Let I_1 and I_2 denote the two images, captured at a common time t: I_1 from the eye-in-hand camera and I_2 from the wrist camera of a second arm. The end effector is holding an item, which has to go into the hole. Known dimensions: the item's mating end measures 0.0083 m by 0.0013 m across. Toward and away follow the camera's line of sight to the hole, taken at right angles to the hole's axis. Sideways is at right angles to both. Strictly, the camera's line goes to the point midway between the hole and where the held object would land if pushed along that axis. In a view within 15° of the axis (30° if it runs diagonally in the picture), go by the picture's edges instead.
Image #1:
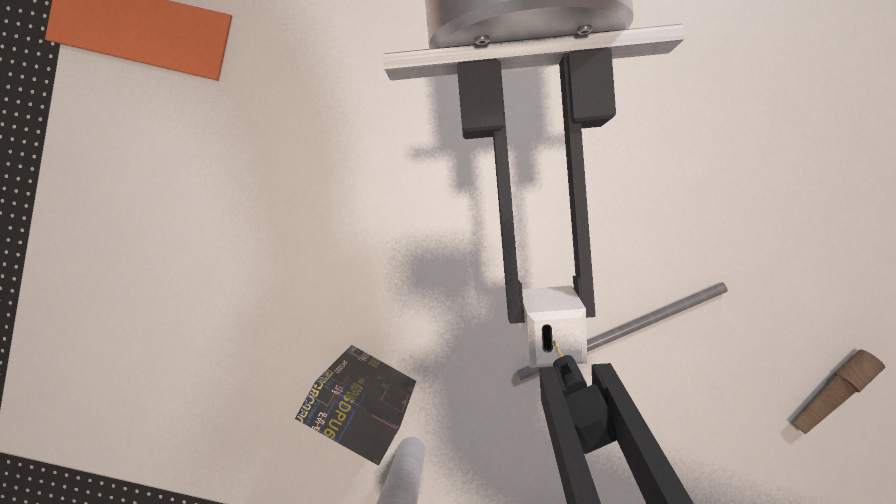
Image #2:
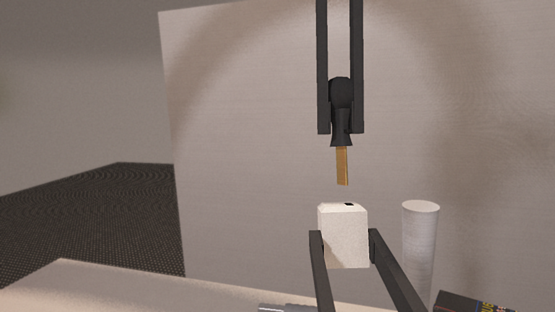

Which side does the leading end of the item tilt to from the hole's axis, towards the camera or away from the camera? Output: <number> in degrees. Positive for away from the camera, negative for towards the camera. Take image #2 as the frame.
2
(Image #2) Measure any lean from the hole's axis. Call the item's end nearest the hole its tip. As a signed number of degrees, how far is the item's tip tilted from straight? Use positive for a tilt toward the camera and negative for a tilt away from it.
-2°
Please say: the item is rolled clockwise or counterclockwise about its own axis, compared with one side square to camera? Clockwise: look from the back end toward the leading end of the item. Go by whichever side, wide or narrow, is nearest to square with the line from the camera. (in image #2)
counterclockwise
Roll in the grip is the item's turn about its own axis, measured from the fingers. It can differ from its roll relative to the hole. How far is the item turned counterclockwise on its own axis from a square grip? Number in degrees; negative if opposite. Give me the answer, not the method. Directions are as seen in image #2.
23
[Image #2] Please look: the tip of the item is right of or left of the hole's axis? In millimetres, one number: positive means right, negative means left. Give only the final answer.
-2.5
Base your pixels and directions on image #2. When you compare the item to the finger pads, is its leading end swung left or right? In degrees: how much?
1° right
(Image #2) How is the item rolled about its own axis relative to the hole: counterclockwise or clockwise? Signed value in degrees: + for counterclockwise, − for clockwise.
23
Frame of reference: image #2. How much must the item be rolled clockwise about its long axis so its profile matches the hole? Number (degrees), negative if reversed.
23
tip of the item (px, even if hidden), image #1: (559, 350)
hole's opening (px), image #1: (547, 338)
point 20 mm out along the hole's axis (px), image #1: (557, 366)
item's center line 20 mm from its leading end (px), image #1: (571, 379)
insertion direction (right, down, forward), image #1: [0.02, -0.26, 0.96]
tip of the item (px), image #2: (342, 184)
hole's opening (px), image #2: (348, 204)
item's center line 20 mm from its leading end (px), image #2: (340, 141)
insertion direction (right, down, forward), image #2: [0.04, 1.00, -0.02]
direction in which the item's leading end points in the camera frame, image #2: [0.04, 1.00, 0.01]
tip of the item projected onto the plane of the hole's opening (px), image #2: (343, 204)
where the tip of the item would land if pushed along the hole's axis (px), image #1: (554, 339)
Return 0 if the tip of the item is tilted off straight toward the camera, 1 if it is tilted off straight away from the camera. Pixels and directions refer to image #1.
1
